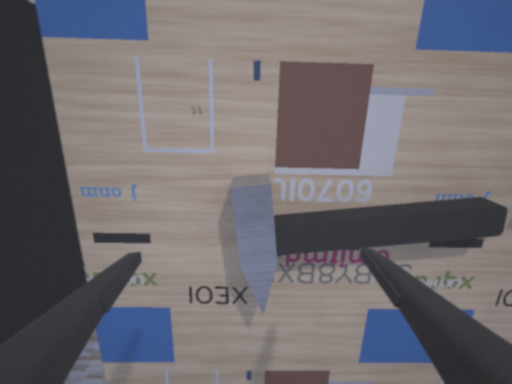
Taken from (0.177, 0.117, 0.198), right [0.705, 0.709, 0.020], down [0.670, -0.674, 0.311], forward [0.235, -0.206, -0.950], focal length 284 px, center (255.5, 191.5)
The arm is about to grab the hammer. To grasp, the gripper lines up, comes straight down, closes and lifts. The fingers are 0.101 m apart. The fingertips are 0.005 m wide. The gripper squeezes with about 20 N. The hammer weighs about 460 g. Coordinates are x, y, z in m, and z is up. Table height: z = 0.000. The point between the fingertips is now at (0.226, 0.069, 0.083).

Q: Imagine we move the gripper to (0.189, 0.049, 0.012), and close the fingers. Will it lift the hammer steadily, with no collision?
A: No

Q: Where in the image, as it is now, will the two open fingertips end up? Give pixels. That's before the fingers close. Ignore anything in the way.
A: (117, 186) and (266, 184)

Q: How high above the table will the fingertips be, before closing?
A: 0.012 m

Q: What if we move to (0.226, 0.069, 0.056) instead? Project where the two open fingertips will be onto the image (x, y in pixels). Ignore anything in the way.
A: (159, 231) and (343, 228)

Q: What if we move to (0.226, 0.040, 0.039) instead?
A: (138, 248) and (298, 245)

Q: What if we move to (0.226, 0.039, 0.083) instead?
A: (102, 295) and (311, 291)

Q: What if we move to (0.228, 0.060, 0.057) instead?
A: (151, 243) and (334, 241)

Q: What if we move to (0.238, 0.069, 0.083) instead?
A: (163, 272) and (376, 268)

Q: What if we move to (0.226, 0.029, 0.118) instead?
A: (38, 374) and (310, 368)

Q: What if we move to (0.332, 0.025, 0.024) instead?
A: (243, 337) and (372, 334)
